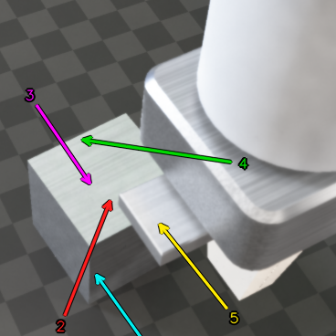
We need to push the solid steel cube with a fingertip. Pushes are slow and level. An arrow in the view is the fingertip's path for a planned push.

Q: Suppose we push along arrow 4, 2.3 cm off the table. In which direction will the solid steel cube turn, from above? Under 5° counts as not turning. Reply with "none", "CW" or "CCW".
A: CCW
